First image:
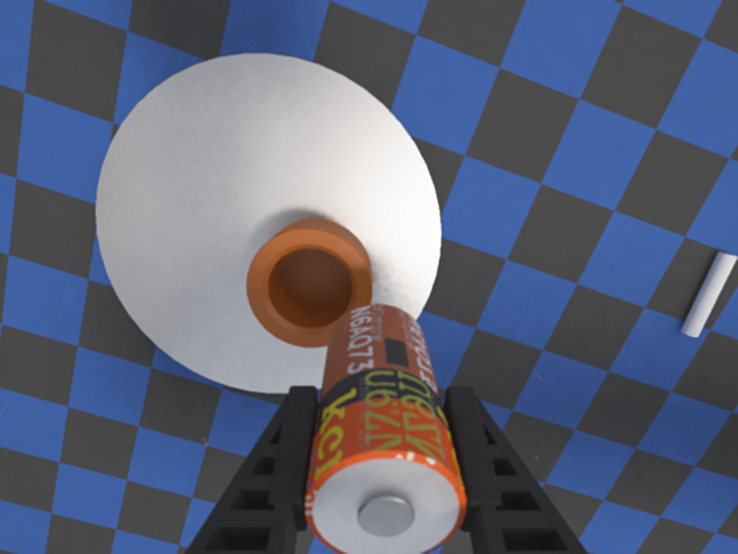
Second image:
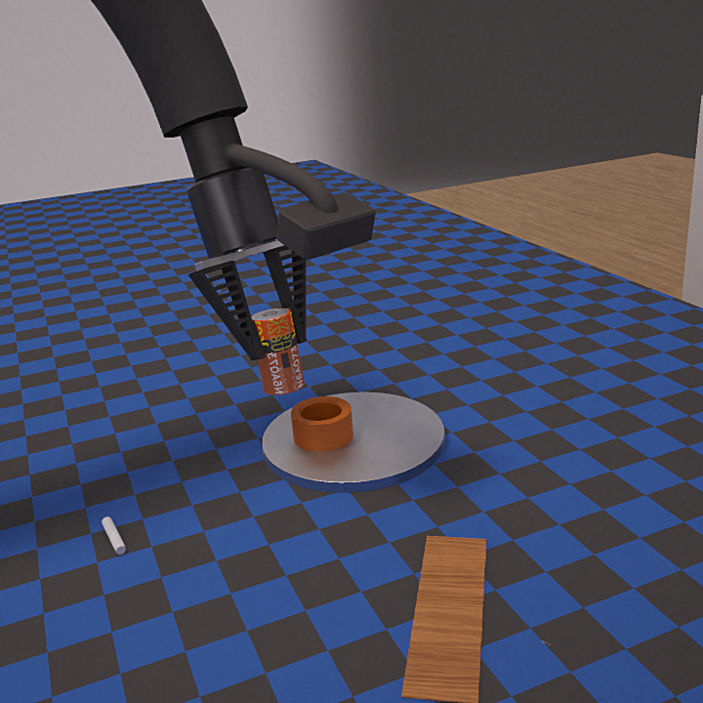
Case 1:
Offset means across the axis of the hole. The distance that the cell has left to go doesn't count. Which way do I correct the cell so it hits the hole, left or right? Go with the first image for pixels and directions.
left
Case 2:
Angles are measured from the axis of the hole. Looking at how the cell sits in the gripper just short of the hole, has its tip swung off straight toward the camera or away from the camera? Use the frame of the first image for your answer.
Its tip has swung 7° toward the camera.
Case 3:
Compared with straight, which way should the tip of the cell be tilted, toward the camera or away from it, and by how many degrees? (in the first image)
Away from the camera, 7°
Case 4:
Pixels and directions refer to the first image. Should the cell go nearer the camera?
Yes
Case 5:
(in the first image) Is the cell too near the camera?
No
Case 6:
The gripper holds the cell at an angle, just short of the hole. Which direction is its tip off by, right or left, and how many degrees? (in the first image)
Left, 2 degrees
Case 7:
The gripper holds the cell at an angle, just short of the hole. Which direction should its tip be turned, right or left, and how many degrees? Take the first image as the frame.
Right, 2 degrees
